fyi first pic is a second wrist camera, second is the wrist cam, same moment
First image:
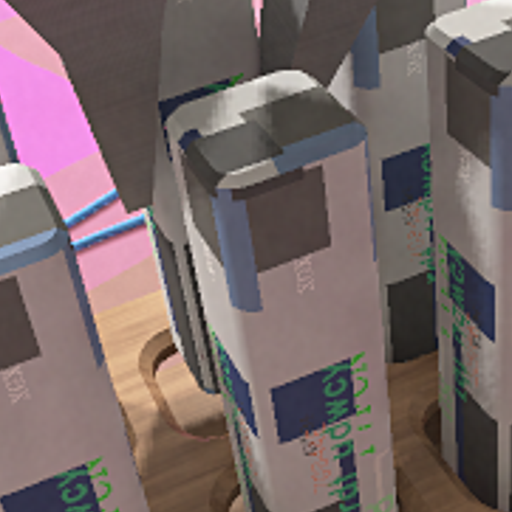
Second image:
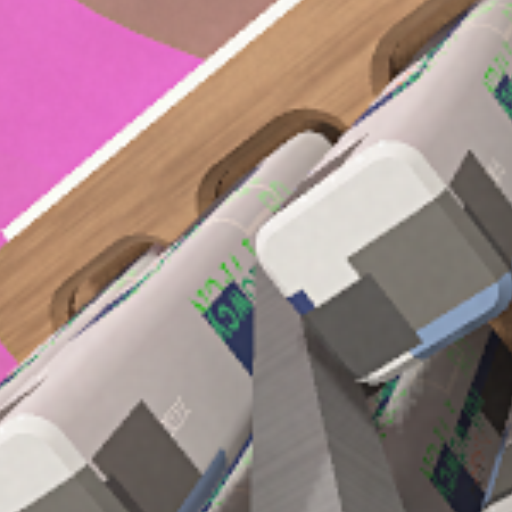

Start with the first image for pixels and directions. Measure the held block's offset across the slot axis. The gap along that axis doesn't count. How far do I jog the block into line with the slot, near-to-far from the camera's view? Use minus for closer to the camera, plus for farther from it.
-2 mm
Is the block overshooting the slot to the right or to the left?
right
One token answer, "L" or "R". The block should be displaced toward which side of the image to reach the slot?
L
